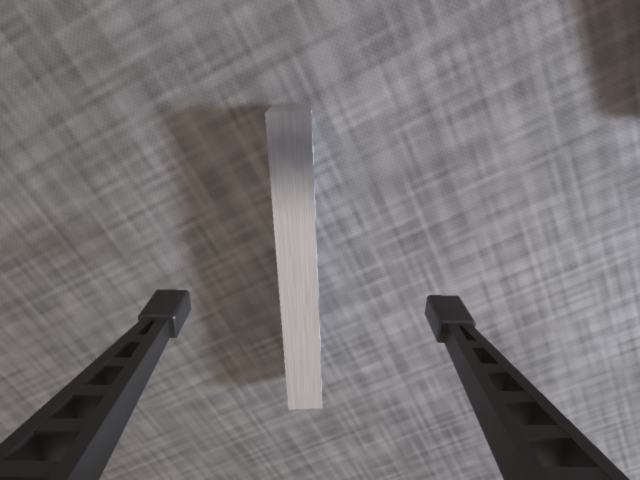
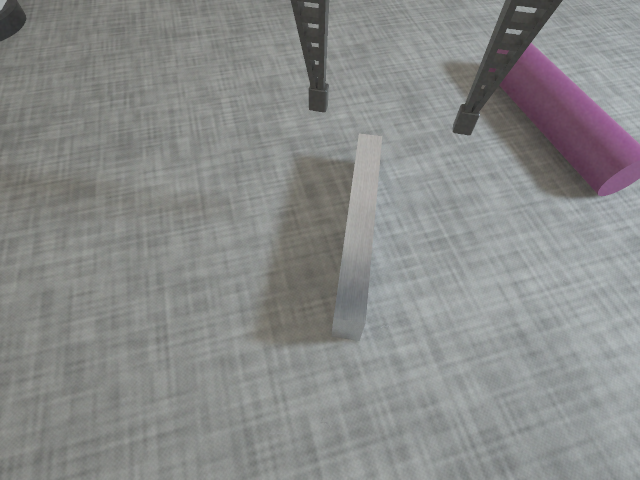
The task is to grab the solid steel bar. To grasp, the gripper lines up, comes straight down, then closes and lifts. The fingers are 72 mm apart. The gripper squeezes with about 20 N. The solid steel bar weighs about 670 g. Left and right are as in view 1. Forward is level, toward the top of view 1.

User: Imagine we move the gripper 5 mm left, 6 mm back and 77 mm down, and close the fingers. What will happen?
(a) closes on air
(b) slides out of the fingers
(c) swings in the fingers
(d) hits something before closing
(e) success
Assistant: e
